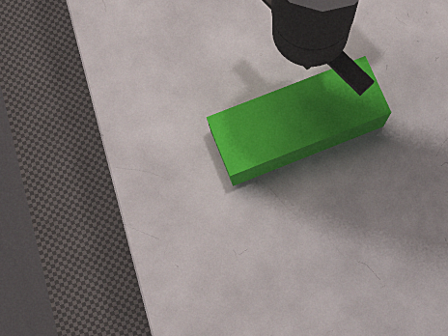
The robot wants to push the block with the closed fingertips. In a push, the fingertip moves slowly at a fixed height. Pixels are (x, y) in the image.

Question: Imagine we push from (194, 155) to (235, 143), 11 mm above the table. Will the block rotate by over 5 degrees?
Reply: No.
